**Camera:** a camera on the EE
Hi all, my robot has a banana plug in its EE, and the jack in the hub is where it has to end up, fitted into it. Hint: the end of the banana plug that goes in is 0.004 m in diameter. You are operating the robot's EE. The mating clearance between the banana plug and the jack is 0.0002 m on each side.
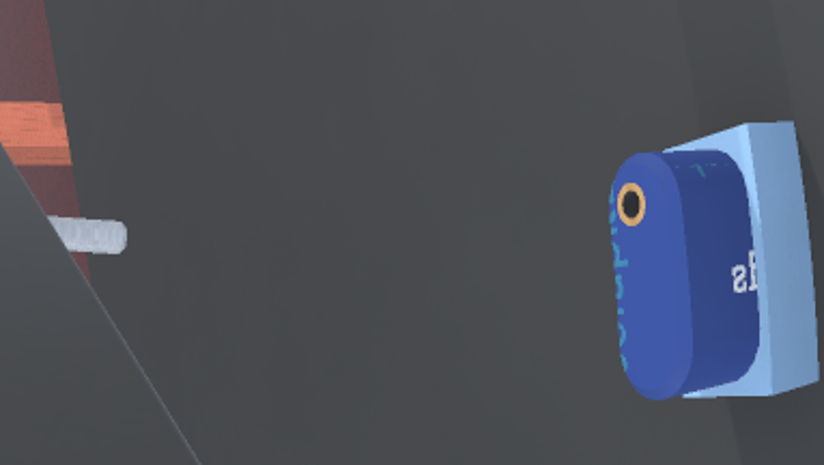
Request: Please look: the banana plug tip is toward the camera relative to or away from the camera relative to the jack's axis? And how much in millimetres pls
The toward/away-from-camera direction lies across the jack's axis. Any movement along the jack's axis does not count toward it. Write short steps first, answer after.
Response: Leading end at (123, 238), jack at (631, 204)
Gap along the axis ≈ 84.7 mm
Pushed straight in, it lands at (637, 208)
Its miss has a component of 5.9 px toward the camera
Scale that way ≈ 4.17 px/mm
Offset = 5.9 / 4.17 = 1.4 mm
=> 1.4 mm toward

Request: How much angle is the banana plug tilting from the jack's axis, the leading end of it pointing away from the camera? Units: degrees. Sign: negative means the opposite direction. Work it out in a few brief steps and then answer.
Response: Leading end at (123, 238)
10 mm back along its center line: (43, 232)
If it were straight, that would be at (43, 240)
The difference has a component of 0.1 px away from the camera
At about 1.38 px/mm, that's 0.1 / 1.38 = 0.1 mm
Its tail end leans asin(0.1 / 10) = 1° that way, so its leading end points toward the camera
=> -1

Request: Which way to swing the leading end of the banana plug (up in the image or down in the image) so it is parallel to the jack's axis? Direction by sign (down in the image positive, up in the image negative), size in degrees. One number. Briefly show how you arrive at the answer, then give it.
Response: Leading end at (123, 238)
10 mm back along its center line: (43, 232)
If it were straight, that would be at (43, 240)
The difference has a component of 8.1 px up in the image
At about 8.26 px/mm, that's 8.1 / 8.26 = 1.0 mm
Its tail end leans asin(1.0 / 10) = 6° that way, so its leading end points down in the image
=> -6
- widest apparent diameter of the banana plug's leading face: 23 px
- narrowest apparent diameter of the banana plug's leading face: 5 px
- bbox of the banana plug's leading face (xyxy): [121, 226, 126, 249]
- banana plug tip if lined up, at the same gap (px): (121, 232)
